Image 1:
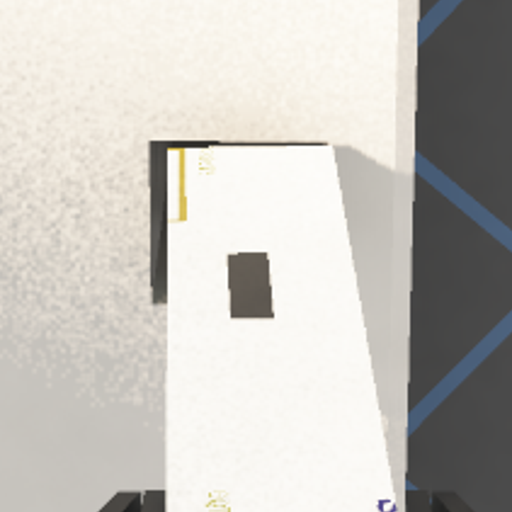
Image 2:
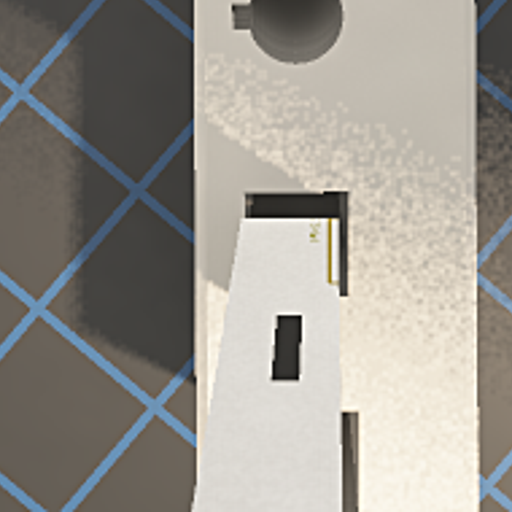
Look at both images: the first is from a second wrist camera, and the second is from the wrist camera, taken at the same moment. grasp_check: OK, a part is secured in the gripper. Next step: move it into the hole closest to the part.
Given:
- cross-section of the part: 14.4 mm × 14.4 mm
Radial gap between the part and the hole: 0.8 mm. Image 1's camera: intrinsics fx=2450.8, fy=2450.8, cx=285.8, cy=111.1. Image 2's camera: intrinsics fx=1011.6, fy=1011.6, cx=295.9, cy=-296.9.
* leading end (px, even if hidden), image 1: (250, 220)
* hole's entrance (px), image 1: (238, 224)
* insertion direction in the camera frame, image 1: [0.00, -0.34, 0.94]
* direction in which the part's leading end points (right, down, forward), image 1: [-0.04, -0.33, 0.94]
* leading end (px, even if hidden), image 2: (290, 264)
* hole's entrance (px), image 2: (297, 244)
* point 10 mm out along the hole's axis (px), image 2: (298, 281)
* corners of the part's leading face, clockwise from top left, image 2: (245, 220), (333, 220), (334, 308), (247, 307)
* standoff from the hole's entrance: 3 mm
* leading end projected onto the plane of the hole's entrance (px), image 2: (290, 254)
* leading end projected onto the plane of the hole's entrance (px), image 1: (250, 209)
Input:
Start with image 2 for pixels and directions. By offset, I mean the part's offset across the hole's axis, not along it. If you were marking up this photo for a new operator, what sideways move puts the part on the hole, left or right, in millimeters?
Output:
Right, 1 mm
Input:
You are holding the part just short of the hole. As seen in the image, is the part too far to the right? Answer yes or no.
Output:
No
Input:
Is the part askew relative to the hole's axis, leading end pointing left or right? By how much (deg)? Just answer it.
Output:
3 degrees right
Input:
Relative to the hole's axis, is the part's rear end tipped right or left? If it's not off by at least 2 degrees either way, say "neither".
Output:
left
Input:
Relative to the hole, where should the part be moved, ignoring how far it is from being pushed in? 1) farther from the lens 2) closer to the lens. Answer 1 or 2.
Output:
2
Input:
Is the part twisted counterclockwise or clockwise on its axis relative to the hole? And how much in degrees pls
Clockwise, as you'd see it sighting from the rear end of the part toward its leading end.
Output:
0 degrees
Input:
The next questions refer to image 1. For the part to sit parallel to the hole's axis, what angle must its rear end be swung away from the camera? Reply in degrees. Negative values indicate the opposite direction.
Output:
0
